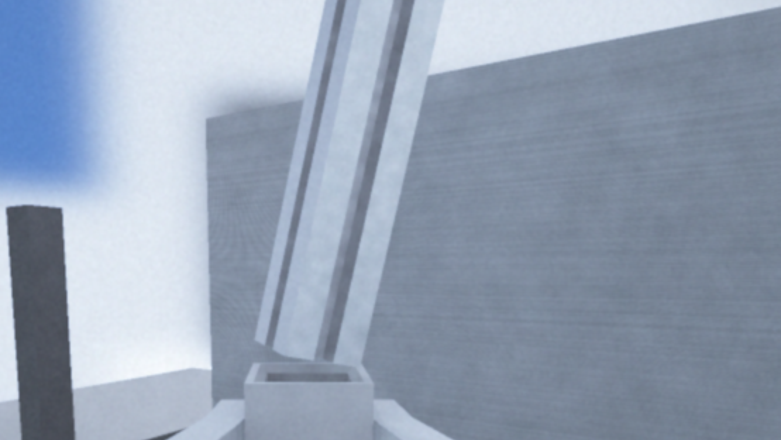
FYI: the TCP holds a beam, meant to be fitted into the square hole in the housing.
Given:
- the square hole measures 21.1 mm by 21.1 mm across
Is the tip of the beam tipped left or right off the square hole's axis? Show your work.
Tip at (305, 353)
50 mm back along its center line: (350, 147)
If it were straight, that would be at (306, 141)
The difference has a component of 44.9 px right
At about 4.26 px/mm, that's 44.9 / 4.26 = 10.5 mm
Its tail end leans asin(10.5 / 50) = 12° that way, so its tip points left
=> Left
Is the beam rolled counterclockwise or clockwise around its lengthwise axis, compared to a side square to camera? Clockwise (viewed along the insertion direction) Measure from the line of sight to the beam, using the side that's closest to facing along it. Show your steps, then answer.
Across its tip, its midline runs from (268, 347) to (340, 358)
Square to the camera, that would run from (266, 344) to (345, 361)
So it's rolled about 26° counterclockwise
=> Counterclockwise
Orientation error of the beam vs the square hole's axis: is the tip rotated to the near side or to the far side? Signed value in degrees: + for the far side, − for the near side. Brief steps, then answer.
If it were straight, the beam would be seen about 82° from end-on
It's seen about 83° from end-on
Its tail end leans 83 - 82 = 1° to the far side, so its tip points to the near side
=> -1
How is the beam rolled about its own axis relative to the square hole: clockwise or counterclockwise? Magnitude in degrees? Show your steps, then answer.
Across its tip, its midline runs from (268, 347) to (340, 358)
Matched to the square hole, that would run from (265, 344) to (345, 361)
So it's rolled about 24° counterclockwise
=> Counterclockwise, 24°
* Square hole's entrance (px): (308, 372)
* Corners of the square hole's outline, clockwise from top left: (267, 365), (347, 365), (354, 380), (262, 380)
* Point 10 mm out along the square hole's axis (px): (308, 331)
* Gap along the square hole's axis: 4.5 mm
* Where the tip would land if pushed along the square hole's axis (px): (305, 371)
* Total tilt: 12°
